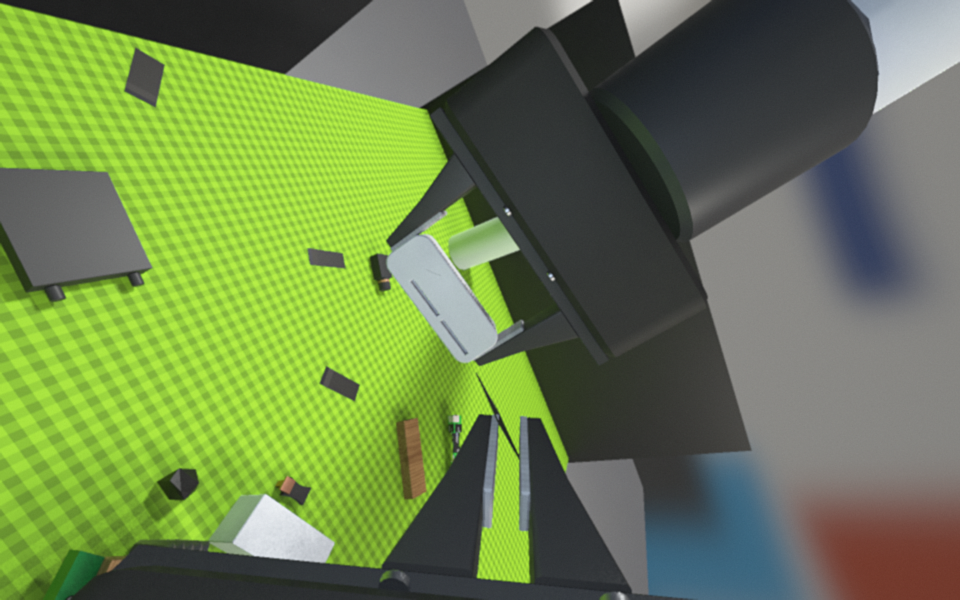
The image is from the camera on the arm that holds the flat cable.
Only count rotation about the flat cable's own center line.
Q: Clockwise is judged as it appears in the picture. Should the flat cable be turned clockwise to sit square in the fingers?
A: Yes
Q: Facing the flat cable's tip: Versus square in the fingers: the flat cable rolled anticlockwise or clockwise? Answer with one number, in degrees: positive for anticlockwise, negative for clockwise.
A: -30.5
